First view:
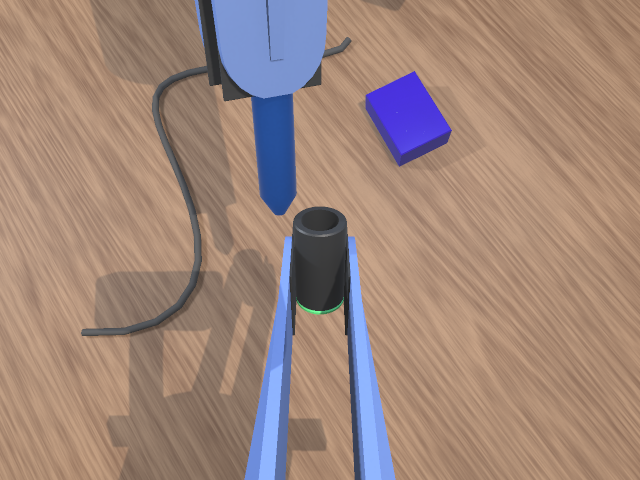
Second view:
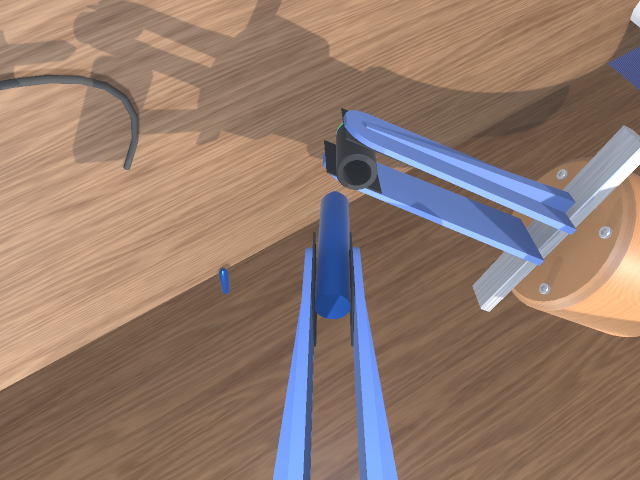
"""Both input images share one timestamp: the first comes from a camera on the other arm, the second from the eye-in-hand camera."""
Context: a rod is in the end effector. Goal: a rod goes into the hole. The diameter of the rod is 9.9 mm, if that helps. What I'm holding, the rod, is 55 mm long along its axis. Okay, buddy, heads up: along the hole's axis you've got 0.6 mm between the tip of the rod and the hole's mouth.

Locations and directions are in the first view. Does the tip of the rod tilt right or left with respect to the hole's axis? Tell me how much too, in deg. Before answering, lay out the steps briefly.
Tip at [279, 212]
30 mm back along its center line: [272, 106]
If it were straight, that would be at [273, 106]
The difference has a component of 0.7 px left
At about 4.2 px/mm, that's 0.7 / 4.2 = 0.2 mm
Its tail end leans asin(0.2 / 30) = 0° that way
Final answer: 0°
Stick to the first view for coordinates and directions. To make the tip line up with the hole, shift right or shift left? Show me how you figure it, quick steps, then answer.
Tip at [279, 212], hole at [320, 220]
Gap along the axis ≈ 0.6 mm
Pushed straight in, it lands at [279, 214]
Its miss has a component of 40.2 px left
Scale that way ≈ 3.67 px/mm
Offset = 40.2 / 3.67 = 11.0 mm
Final answer: Right
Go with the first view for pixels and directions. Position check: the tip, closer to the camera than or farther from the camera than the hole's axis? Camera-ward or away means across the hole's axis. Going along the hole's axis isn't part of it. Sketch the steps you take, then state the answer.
The first view: tip at [279, 212], hole at [320, 220]
The second view: tip at [335, 194], hole at [356, 173]
Let g be the gap along the axis, d the offset away from the first view's camera, and s the offset to the right in the first view
s ≈ -11.0 mm
In the first view it looks 2.1 mm out along the axis: 0.83 g + 0.56 d + 0.03 s = 2.1
In the second view it looks -8.3 mm across the axis (right is positive): -0.88 d + 0.48 s = -8.3
Solving: g = 0.6 mm, d = 3.4 mm
Final answer: Farther
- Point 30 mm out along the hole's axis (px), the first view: [320, 113]
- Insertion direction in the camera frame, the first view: [0.00, 0.81, 0.59]
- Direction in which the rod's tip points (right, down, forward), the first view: [0.01, 0.81, 0.58]
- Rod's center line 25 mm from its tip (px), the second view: [334, 238]
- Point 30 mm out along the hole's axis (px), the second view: [360, 224]
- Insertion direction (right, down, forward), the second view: [0.02, -0.63, 0.78]
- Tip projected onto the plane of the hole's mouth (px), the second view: [335, 193]
